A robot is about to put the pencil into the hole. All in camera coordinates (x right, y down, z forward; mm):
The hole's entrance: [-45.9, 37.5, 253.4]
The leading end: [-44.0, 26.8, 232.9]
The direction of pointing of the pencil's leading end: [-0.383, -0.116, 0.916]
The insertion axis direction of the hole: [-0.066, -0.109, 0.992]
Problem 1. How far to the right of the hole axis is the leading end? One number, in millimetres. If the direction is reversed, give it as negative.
+0.6

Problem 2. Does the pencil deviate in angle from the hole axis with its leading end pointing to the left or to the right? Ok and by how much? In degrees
Left, 19 degrees

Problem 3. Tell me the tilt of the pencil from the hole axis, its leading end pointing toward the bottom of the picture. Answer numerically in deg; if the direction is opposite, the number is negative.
-1

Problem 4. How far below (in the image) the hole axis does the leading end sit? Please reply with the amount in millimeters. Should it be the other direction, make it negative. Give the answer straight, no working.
-12.8
